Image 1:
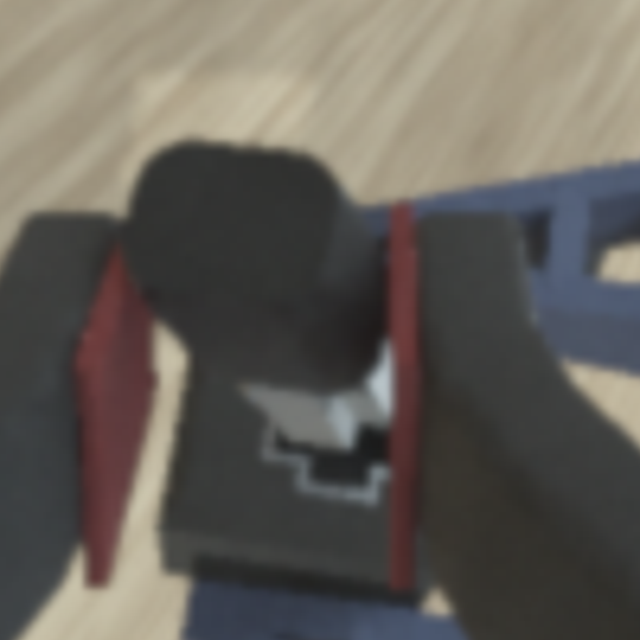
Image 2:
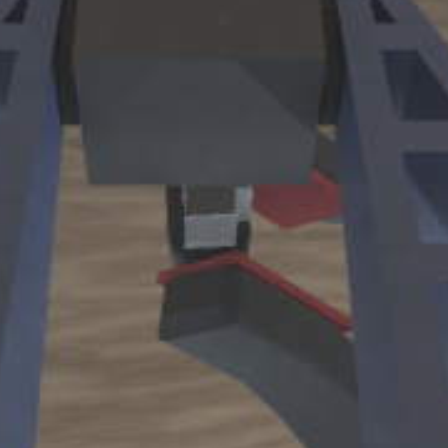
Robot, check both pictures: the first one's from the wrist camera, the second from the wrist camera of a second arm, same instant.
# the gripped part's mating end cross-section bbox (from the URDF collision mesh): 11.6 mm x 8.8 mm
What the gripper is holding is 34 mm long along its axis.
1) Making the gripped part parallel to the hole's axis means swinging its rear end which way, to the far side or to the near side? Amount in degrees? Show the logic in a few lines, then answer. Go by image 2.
Tip at x=208, y=170
30 mm back along its center line: x=207, y=234
If it were straight, that would be at x=207, y=284
The difference has a component of 47.3 px to the far side
At about 6.25 px/mm, that's 47.3 / 6.25 = 7.6 mm
Its rear end leans asin(7.6 / 30) = 15° that way, so its tip points to the near side
Answer: near side, 15 degrees

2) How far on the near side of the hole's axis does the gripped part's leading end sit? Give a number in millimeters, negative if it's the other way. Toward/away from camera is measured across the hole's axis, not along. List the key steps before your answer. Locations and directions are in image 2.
Image 2: tip at x=208, y=170, hole at x=208, y=118
Image 1: tip at x=334, y=377, hole at x=346, y=421
Let g be the gap along the axis, d the offset away from image 2's camera, and s the offset to the right in image 2
s ≈ 0.1 mm
In image 2 it looks 6.4 mm out along the axis: 0.58 g - 0.82 d = 6.4
In image 1 it looks -1.7 mm across the axis (right is positive): -1.0 d + 0.09 s = -1.7
Solving: g = 13.5 mm, d = 1.7 mm
Answer: -1.7
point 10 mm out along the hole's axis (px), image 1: x=353, y=391
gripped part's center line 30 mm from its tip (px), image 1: x=243, y=242
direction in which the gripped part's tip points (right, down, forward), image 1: [0.18, 0.49, 0.85]
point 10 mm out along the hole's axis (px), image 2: x=207, y=166
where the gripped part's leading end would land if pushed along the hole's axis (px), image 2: x=209, y=106
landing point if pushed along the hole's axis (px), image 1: x=326, y=420

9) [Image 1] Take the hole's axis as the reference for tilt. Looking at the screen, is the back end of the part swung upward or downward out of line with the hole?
upward

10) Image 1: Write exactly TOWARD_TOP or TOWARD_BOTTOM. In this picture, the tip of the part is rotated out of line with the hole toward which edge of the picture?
TOWARD_BOTTOM
